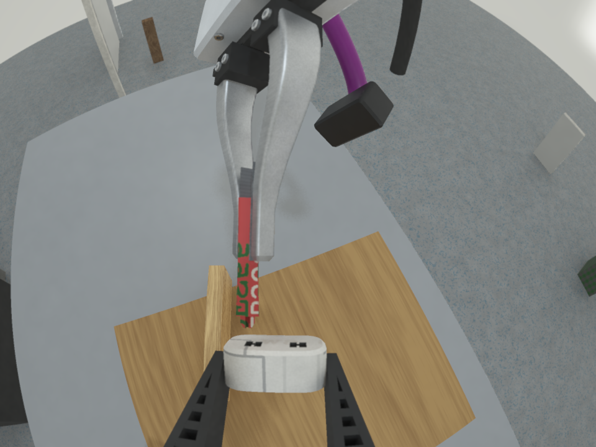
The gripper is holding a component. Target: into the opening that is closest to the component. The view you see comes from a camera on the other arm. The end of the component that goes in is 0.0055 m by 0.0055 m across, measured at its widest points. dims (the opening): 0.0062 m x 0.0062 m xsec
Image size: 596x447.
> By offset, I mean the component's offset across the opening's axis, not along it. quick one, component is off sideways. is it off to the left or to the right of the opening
to the left
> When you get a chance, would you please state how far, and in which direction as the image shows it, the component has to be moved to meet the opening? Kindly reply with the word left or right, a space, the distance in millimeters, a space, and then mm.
right 2.1 mm
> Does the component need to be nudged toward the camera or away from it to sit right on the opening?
Toward it
